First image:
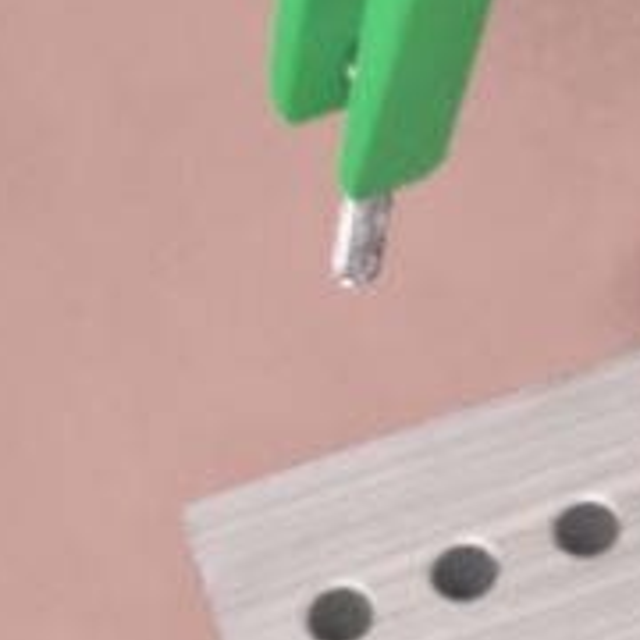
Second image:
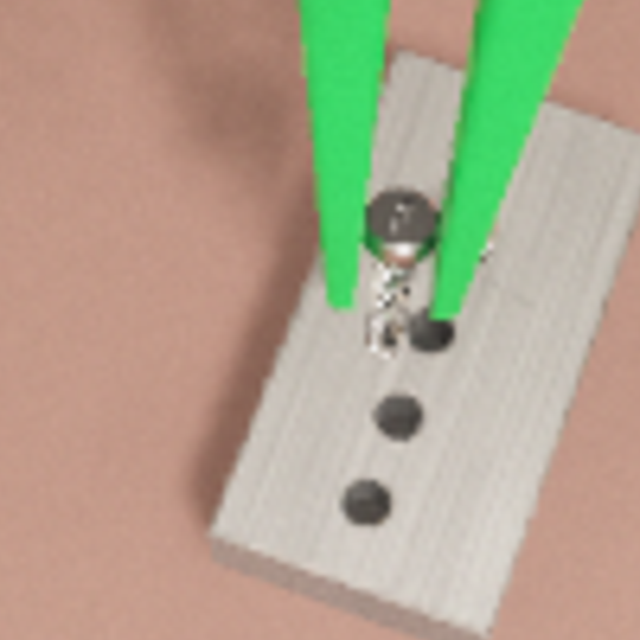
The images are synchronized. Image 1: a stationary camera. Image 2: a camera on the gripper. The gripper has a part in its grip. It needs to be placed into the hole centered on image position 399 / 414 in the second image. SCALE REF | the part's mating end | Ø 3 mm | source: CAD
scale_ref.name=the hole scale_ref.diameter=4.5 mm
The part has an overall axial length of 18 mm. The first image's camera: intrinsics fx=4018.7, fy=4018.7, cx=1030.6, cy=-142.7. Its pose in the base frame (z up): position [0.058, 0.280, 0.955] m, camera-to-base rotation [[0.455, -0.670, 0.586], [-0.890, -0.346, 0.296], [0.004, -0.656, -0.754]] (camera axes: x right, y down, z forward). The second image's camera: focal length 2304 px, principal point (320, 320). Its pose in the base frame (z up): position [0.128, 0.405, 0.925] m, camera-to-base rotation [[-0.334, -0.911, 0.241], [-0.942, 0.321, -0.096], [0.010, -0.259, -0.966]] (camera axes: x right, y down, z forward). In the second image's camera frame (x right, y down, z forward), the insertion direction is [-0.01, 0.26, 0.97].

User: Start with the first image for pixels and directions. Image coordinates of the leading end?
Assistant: (355, 271)

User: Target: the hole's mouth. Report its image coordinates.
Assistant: (464, 569)

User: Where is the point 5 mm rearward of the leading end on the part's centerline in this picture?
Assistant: (365, 216)

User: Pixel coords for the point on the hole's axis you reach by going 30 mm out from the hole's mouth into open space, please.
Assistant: (416, 322)

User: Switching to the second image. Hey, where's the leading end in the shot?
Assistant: (383, 343)

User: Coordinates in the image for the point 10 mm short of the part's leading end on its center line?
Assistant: (393, 277)

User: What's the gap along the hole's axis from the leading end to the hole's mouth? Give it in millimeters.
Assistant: 35 mm

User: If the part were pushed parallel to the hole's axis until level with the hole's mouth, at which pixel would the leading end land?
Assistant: (370, 434)

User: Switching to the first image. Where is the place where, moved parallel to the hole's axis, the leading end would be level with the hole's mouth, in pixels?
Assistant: (416, 560)

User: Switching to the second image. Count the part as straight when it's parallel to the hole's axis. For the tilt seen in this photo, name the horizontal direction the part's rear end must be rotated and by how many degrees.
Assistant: Left, 2.2°

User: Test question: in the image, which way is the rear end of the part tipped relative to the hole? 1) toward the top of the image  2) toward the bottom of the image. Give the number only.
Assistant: 1

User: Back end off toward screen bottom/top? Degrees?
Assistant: Toward screen top, 15.9°

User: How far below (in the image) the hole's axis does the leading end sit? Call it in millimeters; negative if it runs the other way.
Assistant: +2

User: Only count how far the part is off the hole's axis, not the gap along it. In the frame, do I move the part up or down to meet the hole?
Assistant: up

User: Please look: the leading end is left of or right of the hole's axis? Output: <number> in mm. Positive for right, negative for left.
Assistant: -3

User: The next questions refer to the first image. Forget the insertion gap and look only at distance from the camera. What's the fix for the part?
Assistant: Move it toward the camera.
